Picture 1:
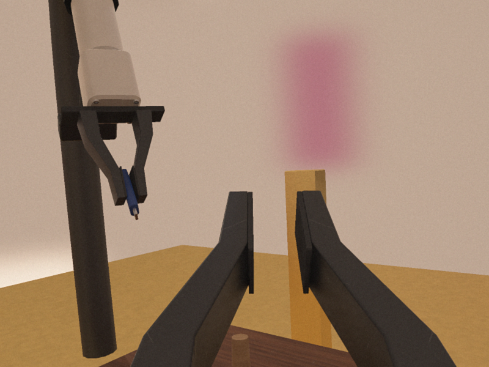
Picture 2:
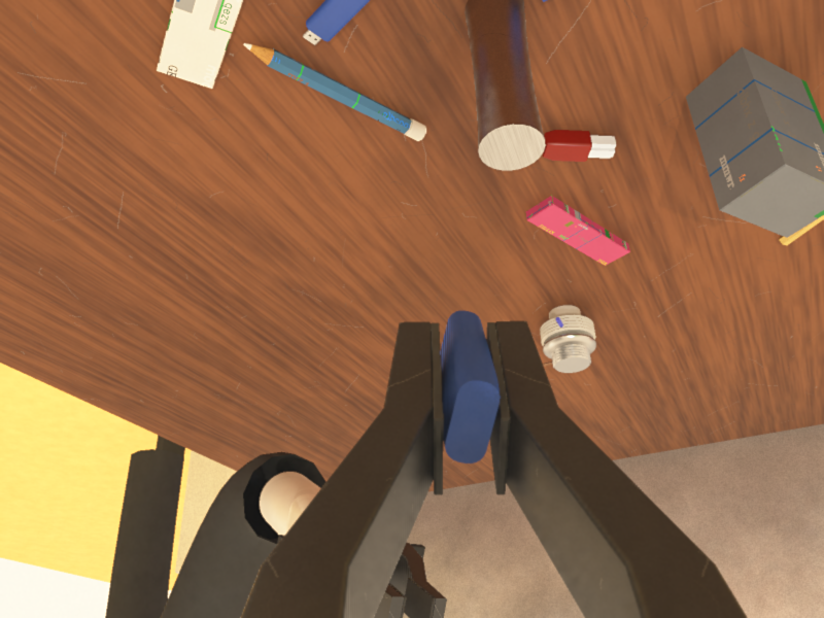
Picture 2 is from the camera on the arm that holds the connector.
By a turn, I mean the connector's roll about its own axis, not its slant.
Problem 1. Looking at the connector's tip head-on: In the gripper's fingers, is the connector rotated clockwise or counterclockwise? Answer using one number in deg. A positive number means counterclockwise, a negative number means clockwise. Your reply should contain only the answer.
13

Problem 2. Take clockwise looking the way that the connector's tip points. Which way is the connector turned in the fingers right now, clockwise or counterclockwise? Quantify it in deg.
Clockwise, 13°
